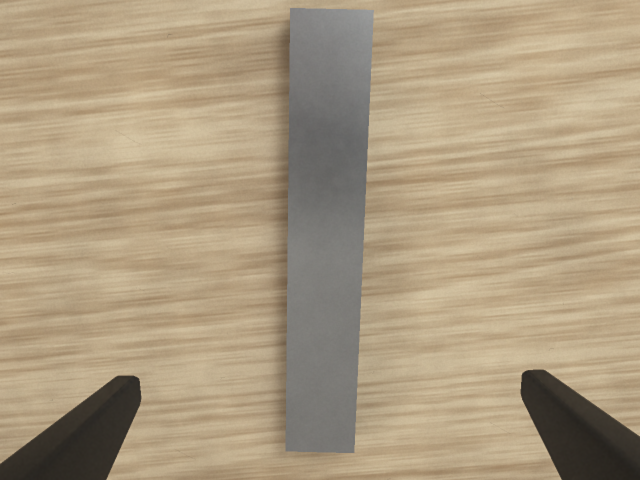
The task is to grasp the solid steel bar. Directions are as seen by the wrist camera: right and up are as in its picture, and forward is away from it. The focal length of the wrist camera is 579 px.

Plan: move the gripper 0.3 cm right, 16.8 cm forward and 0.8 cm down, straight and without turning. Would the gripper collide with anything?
No
